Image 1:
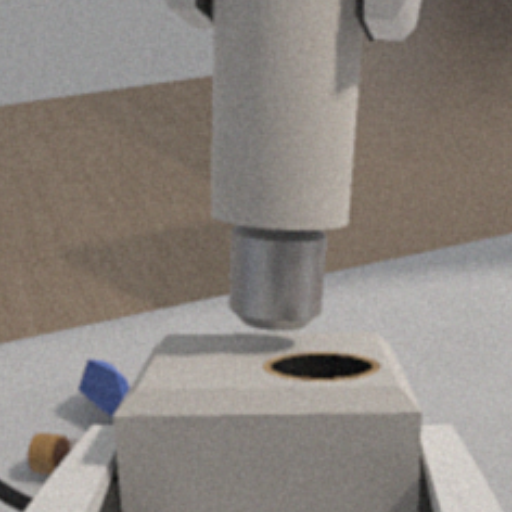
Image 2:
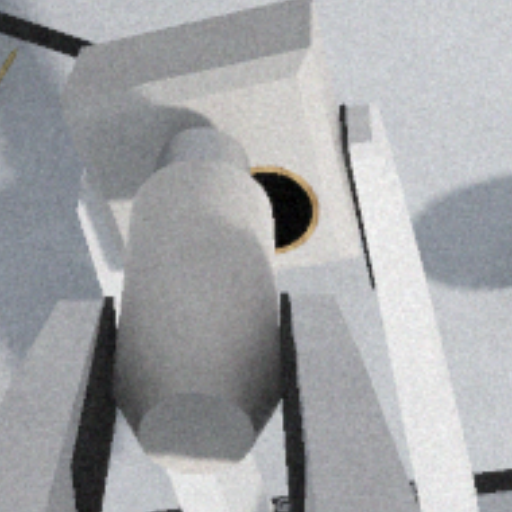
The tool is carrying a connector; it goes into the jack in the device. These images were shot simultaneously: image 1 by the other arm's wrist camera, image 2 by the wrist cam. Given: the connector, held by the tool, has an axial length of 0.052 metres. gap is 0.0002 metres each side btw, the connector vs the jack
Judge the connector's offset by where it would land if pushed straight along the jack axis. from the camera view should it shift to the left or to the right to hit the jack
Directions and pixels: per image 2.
to the right
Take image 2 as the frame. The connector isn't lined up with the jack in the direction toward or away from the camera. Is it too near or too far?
Too near
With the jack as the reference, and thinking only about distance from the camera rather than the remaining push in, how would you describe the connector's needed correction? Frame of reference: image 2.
Further from the camera
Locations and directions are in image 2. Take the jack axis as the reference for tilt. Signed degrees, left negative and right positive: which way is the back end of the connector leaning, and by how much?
+4.4°
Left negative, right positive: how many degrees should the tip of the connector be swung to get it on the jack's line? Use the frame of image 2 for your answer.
4.4°
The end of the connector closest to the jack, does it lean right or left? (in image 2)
It leans left.
